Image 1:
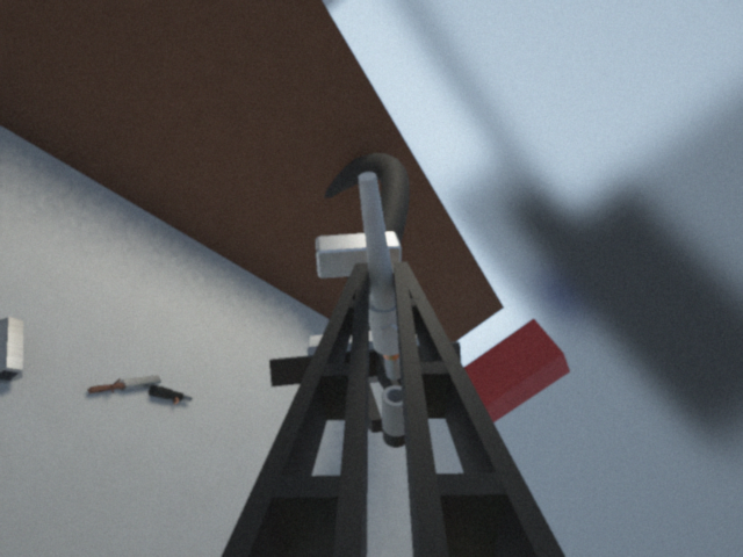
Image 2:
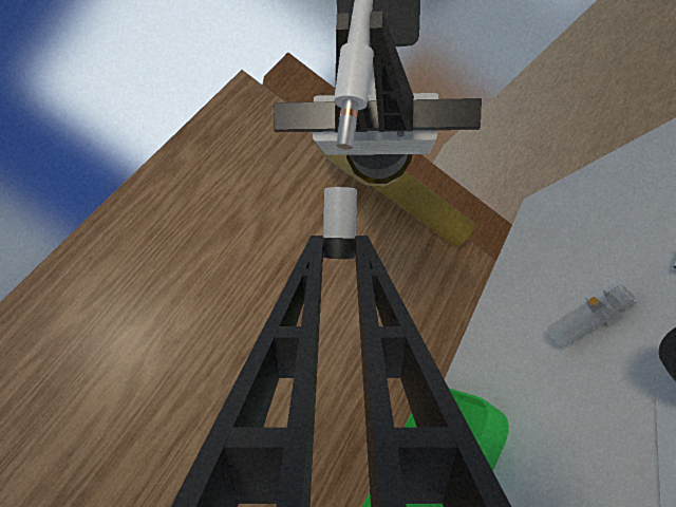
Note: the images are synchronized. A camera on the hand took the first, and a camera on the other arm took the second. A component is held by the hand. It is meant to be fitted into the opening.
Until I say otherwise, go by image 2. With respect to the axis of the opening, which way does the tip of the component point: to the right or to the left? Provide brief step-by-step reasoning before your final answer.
Tip at (344, 146)
50 mm back along its center line: (362, 10)
If it were straight, that would be at (348, 1)
The difference has a component of 14.8 px to the right
At about 2.82 px/mm, that's 14.8 / 2.82 = 5.2 mm
Its tail end leans asin(5.2 / 50) = 6° that way, so its tip points to the left
=> left

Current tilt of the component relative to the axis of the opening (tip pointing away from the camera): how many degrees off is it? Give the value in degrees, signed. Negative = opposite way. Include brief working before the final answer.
Tip at (344, 146)
50 mm back along its center line: (362, 10)
If it were straight, that would be at (348, 1)
The difference has a component of 7.1 px further from the camera
At about 1.64 px/mm, that's 7.1 / 1.64 = 4.3 mm
Its tail end leans asin(4.3 / 50) = 5° that way, so its tip points nearer to the camera
=> -5

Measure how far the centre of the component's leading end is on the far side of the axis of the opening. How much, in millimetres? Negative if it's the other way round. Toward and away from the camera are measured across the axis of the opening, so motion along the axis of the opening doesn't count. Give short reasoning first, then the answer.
Image 2: tip at (344, 146), opening at (340, 189)
Image 1: tip at (394, 373), opening at (395, 395)
Let g be the gap along the axis, d the offset away from image 2's camera, and s the offset to the right in image 2
s ≈ 1.1 mm
In image 2 it looks 14.8 mm out along the axis: 0.99 g - 0.11 d = 14.8
In image 1 it looks 7.7 mm out along the axis: 0.7 g - 0.71 d - 0.12 s = 7.7
Solving: g = 15.4 mm, d = 4.2 mm
=> 4.2

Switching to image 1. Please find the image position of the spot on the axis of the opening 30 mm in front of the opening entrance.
(395, 334)

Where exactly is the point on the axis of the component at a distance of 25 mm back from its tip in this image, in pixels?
(387, 323)

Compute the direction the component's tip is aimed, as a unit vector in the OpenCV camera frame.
[0.13, 0.80, 0.59]

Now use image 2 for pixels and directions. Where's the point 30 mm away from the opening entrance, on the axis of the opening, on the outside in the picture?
(342, 101)

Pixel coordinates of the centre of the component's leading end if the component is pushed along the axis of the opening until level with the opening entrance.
(343, 190)

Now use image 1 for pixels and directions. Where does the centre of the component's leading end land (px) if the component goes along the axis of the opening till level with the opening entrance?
(394, 403)

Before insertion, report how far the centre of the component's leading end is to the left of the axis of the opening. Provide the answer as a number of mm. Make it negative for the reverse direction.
0.3

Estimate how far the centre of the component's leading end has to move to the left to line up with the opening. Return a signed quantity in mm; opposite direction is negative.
-0.3
